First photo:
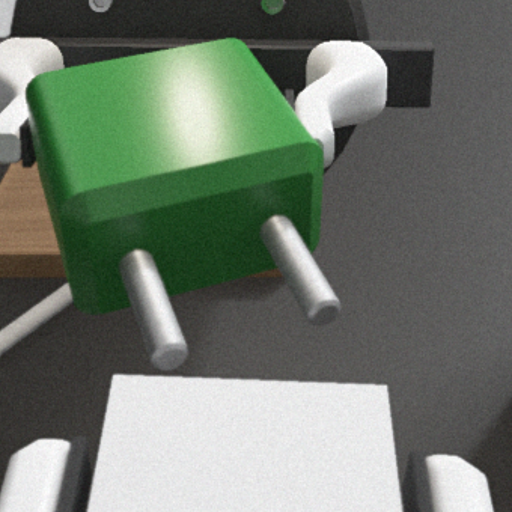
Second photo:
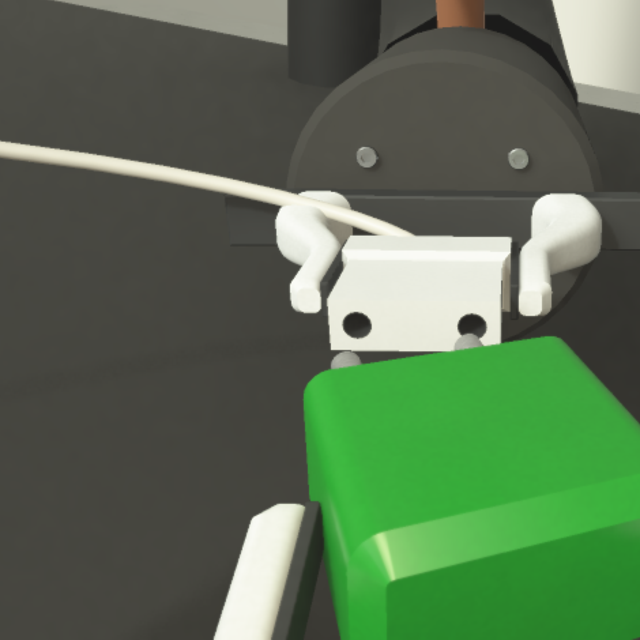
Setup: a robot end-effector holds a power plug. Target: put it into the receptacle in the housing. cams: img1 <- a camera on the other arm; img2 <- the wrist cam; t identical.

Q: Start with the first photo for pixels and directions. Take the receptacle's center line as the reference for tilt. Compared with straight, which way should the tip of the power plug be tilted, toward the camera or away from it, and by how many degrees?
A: Away from the camera, 2°

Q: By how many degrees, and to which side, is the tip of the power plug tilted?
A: 22° to the right
